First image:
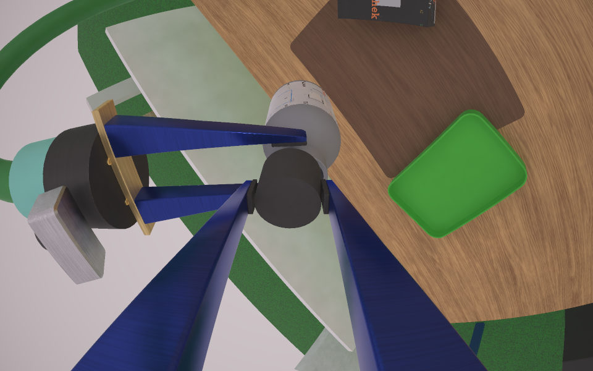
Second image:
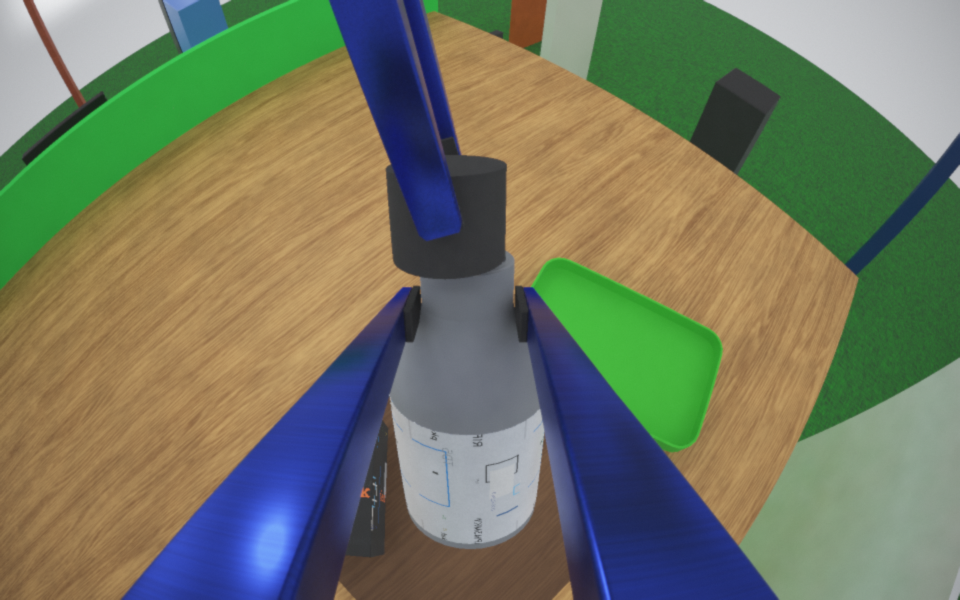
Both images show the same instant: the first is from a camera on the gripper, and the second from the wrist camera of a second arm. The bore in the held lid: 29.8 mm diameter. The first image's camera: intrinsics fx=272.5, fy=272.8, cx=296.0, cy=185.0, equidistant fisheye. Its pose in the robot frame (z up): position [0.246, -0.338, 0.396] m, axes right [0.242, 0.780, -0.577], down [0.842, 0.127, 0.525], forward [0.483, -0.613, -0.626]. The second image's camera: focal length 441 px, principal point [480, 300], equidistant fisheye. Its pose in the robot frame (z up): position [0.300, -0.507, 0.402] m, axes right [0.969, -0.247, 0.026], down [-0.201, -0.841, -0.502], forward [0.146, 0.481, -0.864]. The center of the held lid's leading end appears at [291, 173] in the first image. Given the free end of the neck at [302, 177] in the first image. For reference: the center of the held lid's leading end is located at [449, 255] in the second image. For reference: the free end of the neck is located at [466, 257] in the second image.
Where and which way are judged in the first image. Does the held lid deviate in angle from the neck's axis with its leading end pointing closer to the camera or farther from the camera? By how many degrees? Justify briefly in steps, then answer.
Leading end at [291, 173]
20 mm back along its center line: [288, 196]
If it were straight, that would be at [290, 196]
The difference has a component of 0.1 px closer to the camera
At about 1.56 px/mm, that's 0.1 / 1.56 = 0.1 mm
Its tail end leans asin(0.1 / 20) = 0° that way
Answer: 0 degrees
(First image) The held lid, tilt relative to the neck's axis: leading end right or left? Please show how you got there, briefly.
Leading end at [291, 173]
20 mm back along its center line: [288, 196]
If it were straight, that would be at [290, 196]
The difference has a component of 2.4 px left
At about 2.02 px/mm, that's 2.4 / 2.02 = 1.2 mm
Its tail end leans asin(1.2 / 20) = 3° that way, so its leading end points right
Answer: Right
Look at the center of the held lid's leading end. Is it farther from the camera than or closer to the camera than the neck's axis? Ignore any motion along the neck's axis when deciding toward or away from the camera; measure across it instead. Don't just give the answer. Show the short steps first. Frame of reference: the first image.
The first image: leading end at [291, 173], neck at [302, 177]
The second image: leading end at [449, 255], neck at [466, 257]
Let g be the gap along the axis, d the offset away from the first image's camera, and s the offset to the right in the first image
s ≈ -6.5 mm
In the first image it looks -2.6 mm out along the axis: 0.58 g + 0.81 d + 0.03 s = -2.6
In the second image it looks 0.5 mm out along the axis: 0.95 g - 0.02 d + 0.32 s = 0.5
Solving: g = 2.6 mm, d = -4.8 mm
Answer: Closer
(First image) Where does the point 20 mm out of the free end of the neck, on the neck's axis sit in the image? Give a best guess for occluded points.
[303, 200]
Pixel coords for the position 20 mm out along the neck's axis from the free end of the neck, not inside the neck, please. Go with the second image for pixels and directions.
[466, 192]
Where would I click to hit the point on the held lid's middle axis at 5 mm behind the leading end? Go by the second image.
[448, 239]
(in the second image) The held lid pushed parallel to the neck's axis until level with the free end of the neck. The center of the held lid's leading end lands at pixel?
[449, 264]
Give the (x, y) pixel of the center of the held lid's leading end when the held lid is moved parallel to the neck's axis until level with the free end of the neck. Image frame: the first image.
[291, 170]
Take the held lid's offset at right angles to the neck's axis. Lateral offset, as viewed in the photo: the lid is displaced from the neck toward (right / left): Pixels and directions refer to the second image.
Left
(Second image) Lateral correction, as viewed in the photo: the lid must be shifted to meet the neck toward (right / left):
Right
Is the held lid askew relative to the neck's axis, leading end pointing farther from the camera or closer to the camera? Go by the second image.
Farther
